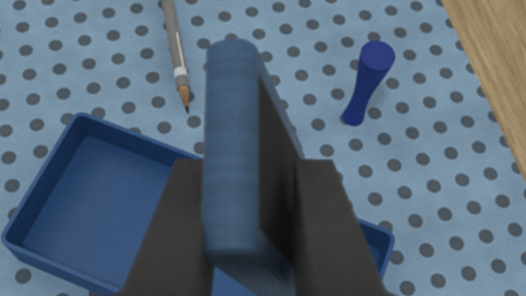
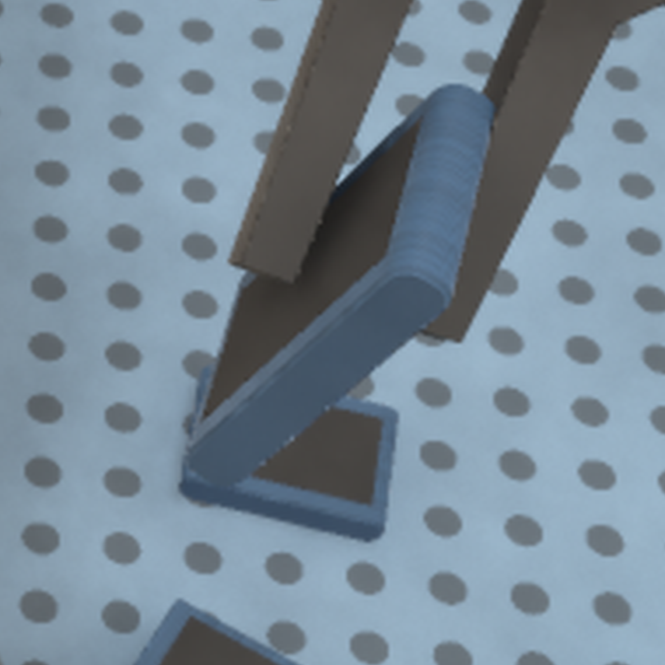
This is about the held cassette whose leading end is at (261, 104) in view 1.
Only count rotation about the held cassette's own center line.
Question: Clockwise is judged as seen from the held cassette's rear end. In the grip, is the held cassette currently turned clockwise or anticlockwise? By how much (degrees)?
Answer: anticlockwise, 15°

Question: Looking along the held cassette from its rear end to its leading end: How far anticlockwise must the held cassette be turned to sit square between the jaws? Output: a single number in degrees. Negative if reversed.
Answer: -15

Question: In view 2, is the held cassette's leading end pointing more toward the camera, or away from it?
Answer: toward

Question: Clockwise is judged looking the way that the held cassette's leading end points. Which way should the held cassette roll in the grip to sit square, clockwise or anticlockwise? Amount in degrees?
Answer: clockwise, 15°
